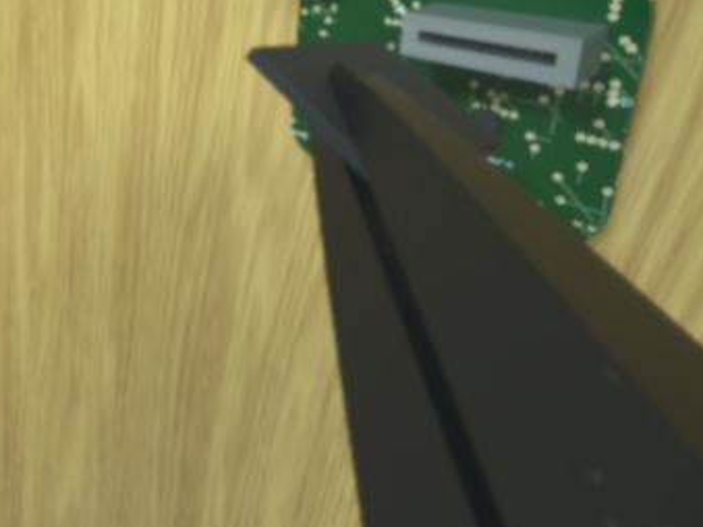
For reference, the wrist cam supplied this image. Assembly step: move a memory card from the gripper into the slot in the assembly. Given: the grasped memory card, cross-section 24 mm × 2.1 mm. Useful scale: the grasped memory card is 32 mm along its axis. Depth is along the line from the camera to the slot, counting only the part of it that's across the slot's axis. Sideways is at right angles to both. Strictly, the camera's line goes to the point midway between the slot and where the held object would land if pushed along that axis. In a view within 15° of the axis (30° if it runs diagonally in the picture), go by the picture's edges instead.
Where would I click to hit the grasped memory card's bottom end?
(433,91)
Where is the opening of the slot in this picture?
(481,47)
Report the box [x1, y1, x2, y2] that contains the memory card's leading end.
[372, 39, 505, 151]
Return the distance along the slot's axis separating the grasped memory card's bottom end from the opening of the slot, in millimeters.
32.2 mm
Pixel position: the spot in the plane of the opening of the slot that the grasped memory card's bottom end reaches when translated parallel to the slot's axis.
(515,53)
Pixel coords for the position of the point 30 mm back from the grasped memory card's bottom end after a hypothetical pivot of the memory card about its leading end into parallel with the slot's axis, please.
(324,143)
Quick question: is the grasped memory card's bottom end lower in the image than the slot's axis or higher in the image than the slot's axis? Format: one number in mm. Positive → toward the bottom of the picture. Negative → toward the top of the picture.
+3.5
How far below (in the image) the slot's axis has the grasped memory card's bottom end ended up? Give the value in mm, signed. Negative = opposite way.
+3.5
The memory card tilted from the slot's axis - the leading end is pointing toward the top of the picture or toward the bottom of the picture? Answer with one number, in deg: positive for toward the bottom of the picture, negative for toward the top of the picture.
+9
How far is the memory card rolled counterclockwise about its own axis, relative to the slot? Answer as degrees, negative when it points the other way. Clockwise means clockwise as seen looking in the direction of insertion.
-27
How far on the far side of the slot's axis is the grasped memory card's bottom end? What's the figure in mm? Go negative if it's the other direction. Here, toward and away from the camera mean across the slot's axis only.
-4.6
